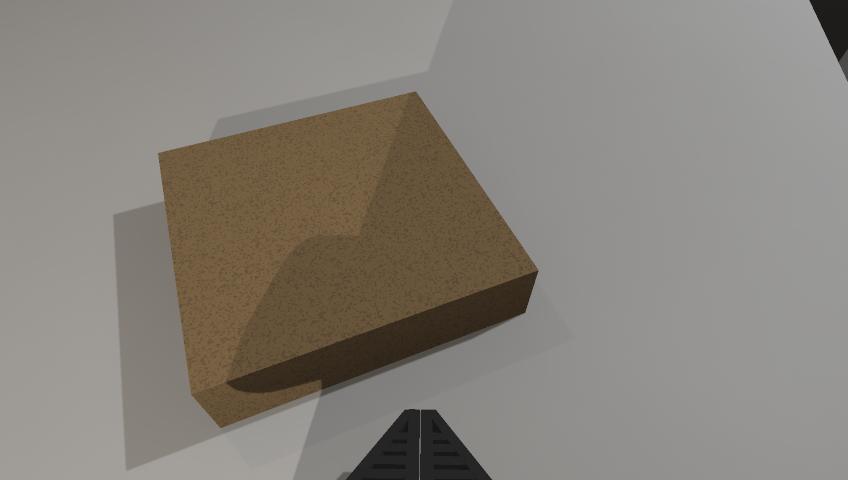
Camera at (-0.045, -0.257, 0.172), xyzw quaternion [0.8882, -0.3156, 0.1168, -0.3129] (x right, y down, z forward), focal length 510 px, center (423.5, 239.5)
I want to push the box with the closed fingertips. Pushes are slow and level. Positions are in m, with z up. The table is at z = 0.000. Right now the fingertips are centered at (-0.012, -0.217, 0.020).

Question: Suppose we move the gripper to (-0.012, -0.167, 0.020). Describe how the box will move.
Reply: It slides, and turns clockwise by about 10° (seen from above).

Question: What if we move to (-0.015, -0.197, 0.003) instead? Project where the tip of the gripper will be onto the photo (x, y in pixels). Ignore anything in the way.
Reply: (376, 402)
